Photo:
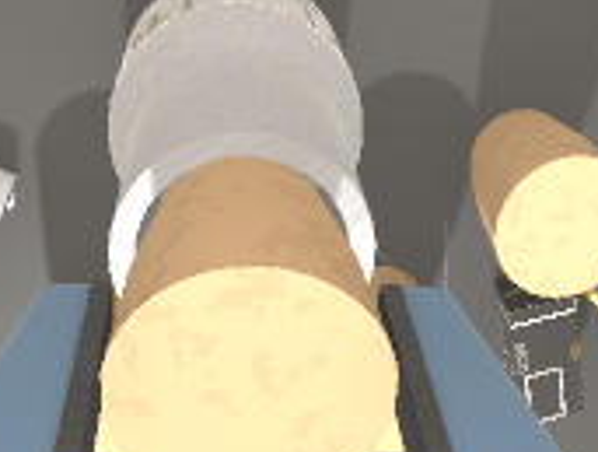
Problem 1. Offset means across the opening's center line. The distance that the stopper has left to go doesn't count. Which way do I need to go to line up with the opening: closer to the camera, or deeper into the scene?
Deeper into the scene.
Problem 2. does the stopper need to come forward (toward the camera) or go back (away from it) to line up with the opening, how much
back, 3.9 mm
